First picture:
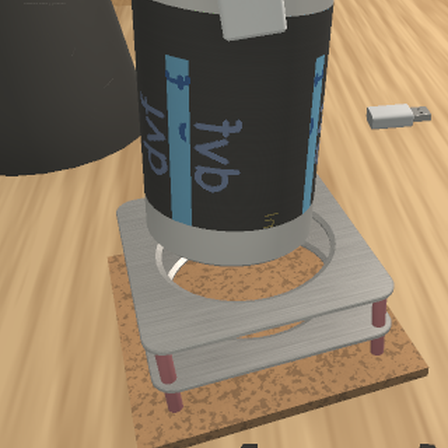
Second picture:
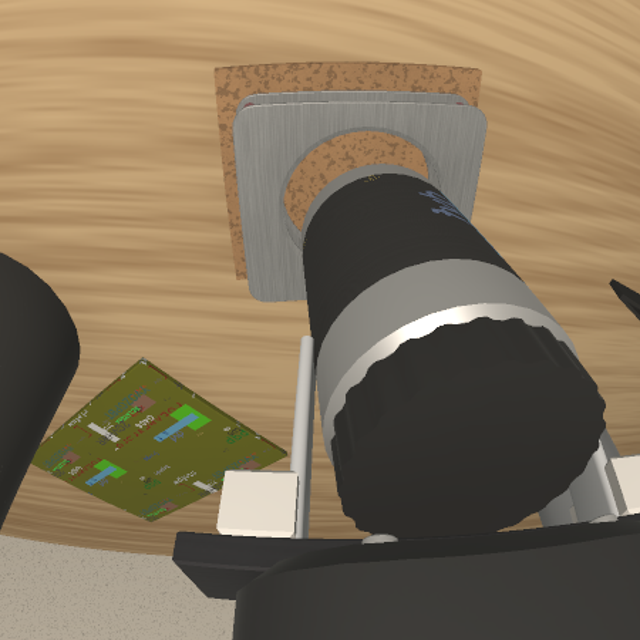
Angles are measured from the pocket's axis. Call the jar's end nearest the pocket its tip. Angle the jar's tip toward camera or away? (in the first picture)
away
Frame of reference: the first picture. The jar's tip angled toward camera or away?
toward
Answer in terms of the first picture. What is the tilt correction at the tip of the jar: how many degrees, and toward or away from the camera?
2° away from the camera
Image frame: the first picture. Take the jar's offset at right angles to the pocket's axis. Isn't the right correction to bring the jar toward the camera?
No
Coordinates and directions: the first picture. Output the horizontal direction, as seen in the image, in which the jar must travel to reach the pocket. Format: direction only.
right
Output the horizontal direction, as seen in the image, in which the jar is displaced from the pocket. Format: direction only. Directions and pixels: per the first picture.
left
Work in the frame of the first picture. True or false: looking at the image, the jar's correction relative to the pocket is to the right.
True
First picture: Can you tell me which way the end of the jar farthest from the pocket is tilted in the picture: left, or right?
Right
